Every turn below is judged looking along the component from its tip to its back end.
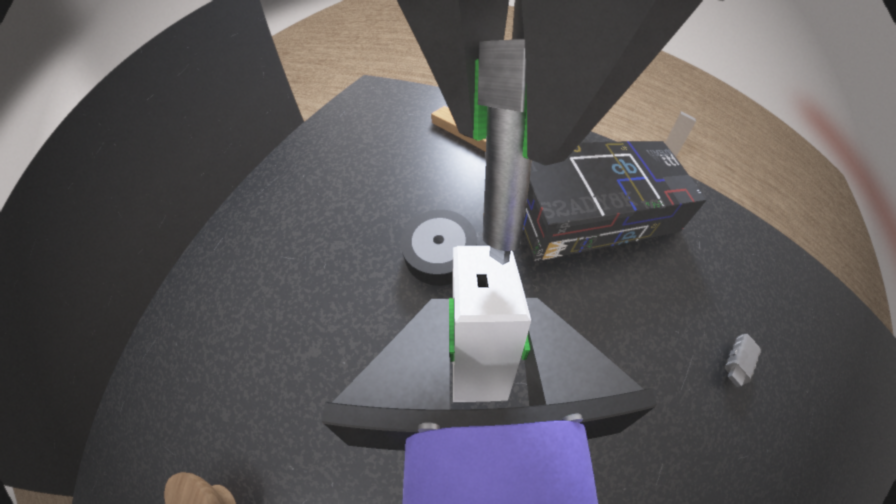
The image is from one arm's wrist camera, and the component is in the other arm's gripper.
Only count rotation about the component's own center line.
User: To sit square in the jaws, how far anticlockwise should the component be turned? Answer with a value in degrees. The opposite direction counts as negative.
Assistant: 0
